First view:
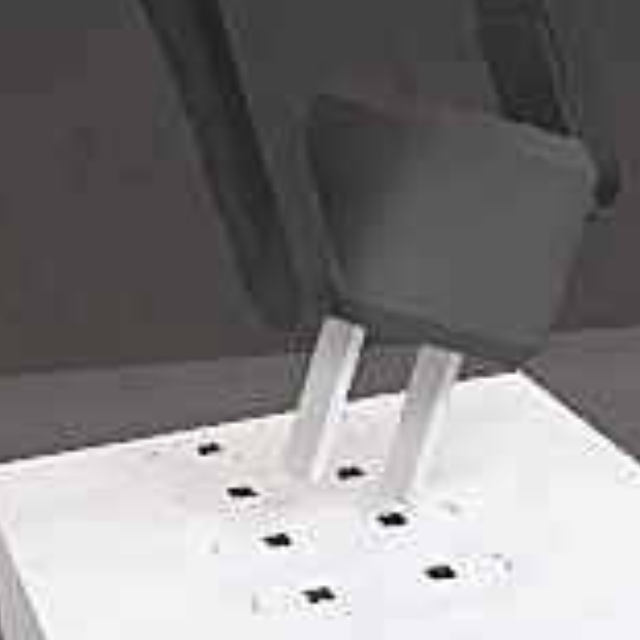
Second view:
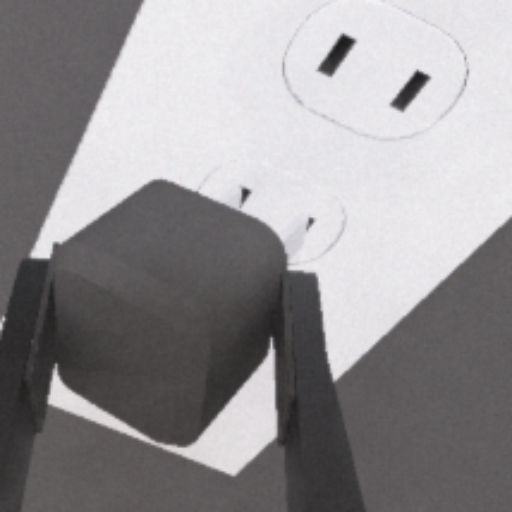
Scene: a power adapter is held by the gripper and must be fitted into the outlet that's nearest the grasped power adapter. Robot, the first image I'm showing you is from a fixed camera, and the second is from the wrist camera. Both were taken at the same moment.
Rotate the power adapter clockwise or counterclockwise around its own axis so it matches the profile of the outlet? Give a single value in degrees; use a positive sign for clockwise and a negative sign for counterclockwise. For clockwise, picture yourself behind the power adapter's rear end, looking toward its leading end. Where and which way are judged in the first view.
+22
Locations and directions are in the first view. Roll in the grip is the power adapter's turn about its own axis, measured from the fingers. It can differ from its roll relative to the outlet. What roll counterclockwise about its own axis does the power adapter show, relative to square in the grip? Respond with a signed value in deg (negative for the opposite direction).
-3
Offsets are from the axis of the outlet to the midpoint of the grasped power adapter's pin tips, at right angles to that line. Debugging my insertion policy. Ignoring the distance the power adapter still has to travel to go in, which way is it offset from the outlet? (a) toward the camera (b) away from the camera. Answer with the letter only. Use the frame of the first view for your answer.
a
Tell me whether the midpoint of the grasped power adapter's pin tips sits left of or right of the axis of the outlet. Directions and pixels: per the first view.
Right
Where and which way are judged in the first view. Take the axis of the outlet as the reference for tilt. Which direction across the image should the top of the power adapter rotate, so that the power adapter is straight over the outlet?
Left
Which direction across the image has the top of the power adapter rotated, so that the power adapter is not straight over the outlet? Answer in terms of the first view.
Right
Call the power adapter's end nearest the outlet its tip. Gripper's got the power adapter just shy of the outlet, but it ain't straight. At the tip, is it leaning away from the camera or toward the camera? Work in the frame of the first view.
Toward
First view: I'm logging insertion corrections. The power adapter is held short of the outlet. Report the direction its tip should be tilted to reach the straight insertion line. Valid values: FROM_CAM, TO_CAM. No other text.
FROM_CAM
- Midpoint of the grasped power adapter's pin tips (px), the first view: (348, 489)
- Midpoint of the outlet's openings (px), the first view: (335, 530)
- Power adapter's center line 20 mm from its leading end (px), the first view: (401, 313)
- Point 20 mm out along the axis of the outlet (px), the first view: (305, 352)
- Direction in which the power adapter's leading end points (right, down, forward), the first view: [-0.28, 0.96, 0.08]
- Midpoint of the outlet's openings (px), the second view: (268, 215)
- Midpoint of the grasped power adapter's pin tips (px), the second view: (269, 214)
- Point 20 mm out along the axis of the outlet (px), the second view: (257, 298)
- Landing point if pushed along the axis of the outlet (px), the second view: (271, 195)
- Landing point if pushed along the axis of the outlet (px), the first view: (355, 534)
